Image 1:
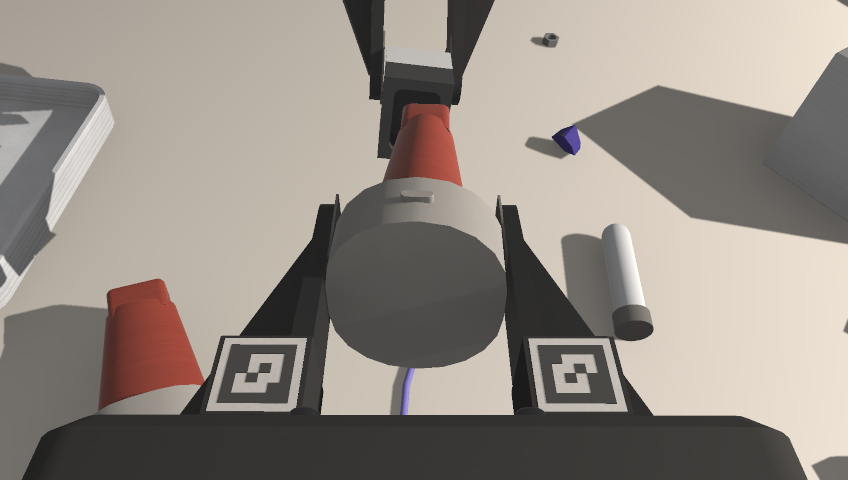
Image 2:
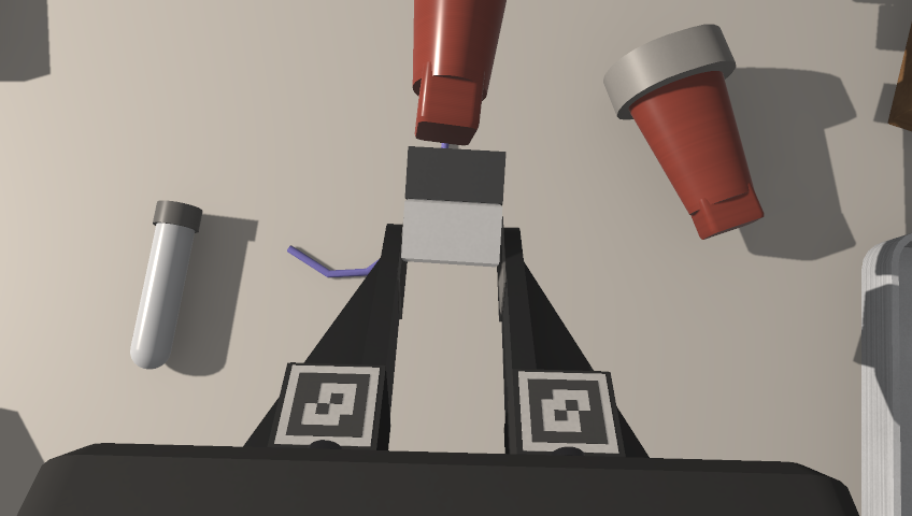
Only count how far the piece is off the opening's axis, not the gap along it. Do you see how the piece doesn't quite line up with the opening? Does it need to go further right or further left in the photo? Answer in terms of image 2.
It needs to go further right.

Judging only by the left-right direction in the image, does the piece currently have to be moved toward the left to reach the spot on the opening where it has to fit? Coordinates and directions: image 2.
No

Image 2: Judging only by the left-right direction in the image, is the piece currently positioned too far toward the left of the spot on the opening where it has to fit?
Yes

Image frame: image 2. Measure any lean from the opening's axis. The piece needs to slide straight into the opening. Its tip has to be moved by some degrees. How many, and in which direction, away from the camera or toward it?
2 degrees, away from the camera.

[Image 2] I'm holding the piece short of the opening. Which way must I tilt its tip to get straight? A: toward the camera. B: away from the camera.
B

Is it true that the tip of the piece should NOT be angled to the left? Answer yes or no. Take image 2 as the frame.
yes
